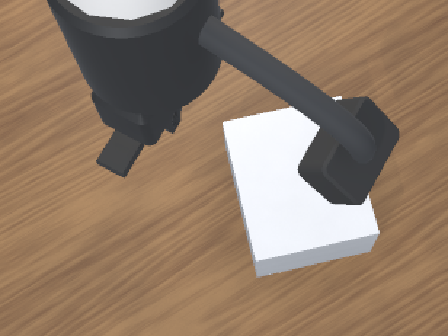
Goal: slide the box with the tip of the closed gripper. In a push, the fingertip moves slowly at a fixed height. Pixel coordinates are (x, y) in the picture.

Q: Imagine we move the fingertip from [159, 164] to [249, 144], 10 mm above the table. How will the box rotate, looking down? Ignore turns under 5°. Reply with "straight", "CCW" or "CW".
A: CW
